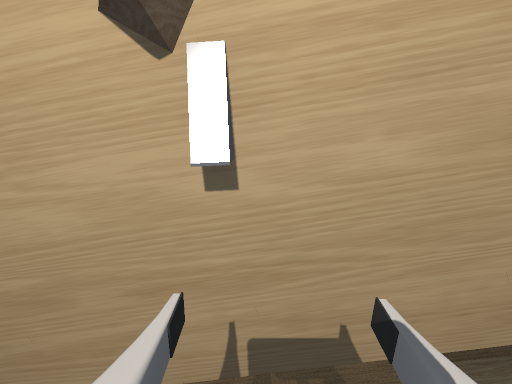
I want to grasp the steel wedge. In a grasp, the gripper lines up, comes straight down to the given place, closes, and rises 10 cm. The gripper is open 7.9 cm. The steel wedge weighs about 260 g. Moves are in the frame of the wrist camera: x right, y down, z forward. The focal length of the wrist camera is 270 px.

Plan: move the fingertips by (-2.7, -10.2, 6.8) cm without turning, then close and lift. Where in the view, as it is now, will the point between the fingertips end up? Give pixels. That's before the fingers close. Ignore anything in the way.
(229, 112)

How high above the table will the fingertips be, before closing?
1.1 cm

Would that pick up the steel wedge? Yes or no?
Yes

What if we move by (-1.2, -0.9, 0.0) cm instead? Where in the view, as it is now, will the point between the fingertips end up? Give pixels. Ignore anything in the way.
(250, 288)

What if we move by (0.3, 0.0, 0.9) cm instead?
(283, 300)

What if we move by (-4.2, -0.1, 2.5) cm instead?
(193, 286)

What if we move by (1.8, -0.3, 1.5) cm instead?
(314, 288)

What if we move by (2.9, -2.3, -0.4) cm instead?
(352, 255)

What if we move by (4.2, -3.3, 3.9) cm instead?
(346, 220)

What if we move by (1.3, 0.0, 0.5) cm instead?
(307, 303)

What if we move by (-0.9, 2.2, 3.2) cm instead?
(255, 324)
